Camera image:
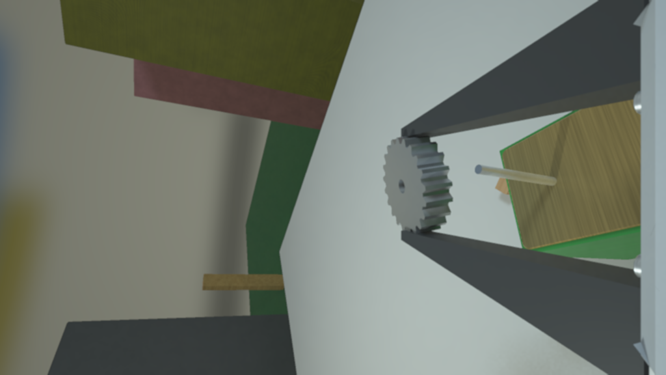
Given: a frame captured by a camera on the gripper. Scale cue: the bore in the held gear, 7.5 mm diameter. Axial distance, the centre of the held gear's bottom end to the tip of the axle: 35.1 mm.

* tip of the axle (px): (478, 169)
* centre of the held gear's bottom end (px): (425, 182)
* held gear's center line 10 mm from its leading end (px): (408, 185)
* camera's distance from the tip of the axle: 21.2 cm
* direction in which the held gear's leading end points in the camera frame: [0.96, -0.15, 0.23]
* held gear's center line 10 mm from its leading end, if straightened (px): (409, 180)
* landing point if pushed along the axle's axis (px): (476, 189)

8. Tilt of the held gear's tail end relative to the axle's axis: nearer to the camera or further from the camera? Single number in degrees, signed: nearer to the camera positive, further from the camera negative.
-7.3

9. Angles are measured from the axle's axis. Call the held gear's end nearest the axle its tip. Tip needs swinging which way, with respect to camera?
Away from the camera.

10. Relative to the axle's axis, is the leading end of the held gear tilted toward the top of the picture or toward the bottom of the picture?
up
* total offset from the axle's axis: 11.5 mm
